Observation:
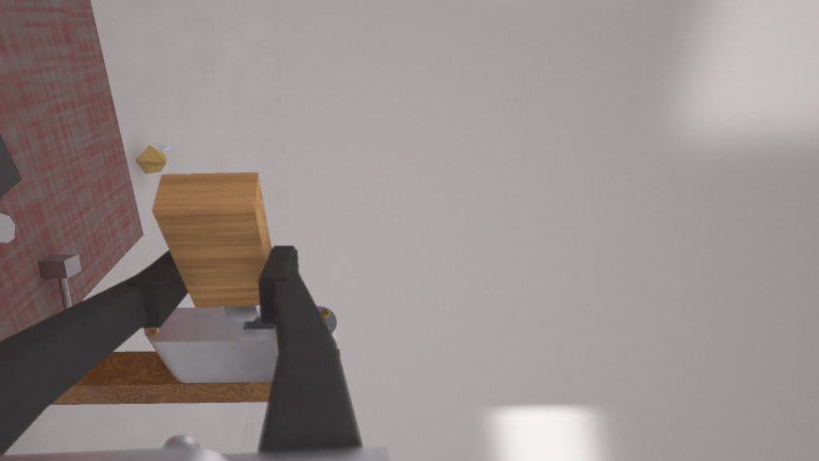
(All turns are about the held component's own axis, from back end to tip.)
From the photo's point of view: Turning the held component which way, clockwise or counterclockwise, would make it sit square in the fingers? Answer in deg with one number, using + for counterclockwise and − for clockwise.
0
